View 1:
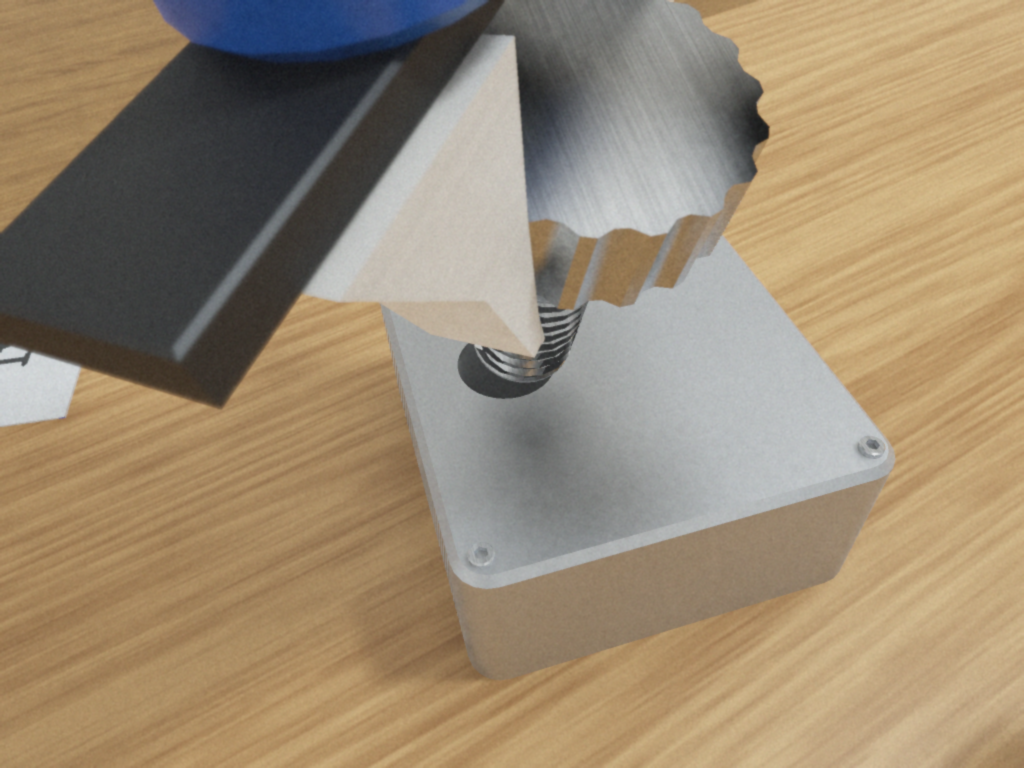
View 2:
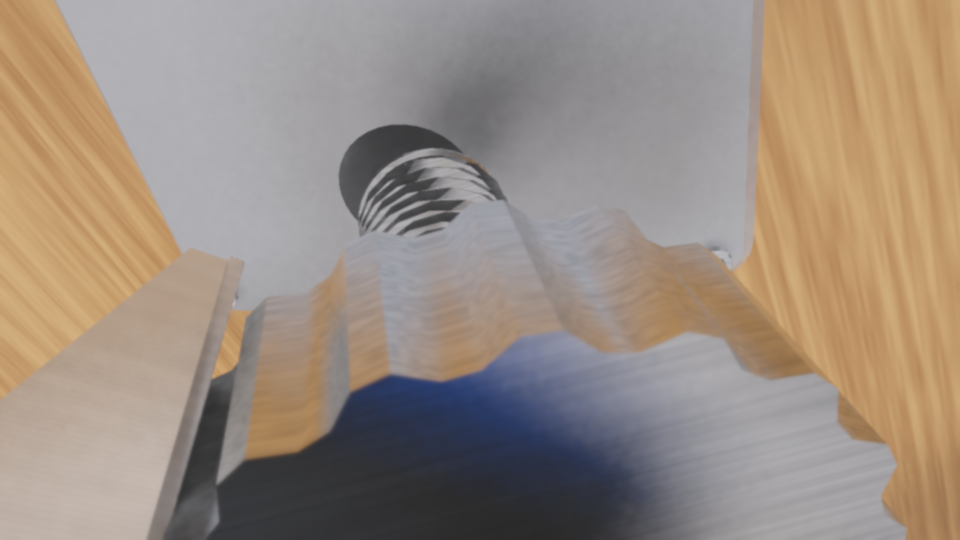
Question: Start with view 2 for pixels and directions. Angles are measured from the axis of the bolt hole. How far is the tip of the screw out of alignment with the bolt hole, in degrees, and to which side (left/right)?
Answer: 13 degrees, left
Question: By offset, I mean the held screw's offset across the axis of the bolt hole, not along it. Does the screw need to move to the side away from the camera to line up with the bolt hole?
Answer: Yes
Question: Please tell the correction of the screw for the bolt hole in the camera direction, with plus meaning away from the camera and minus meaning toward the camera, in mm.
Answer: +4.5 mm
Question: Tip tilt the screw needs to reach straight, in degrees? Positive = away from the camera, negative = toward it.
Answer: -13°
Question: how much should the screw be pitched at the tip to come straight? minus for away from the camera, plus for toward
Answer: +13°
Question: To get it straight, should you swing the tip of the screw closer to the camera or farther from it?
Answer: closer
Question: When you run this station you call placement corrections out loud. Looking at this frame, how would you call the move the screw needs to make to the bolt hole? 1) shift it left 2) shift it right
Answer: 1
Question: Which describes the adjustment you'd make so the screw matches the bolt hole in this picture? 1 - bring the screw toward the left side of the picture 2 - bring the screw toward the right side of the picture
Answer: 1
